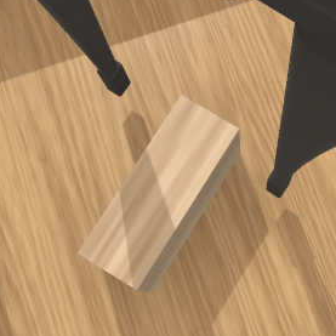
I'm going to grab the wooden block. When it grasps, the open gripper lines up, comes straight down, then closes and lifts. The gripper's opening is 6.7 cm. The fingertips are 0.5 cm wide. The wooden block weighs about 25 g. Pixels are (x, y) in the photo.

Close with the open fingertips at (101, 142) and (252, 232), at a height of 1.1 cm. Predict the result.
It's held firmly, and lifts cleanly.
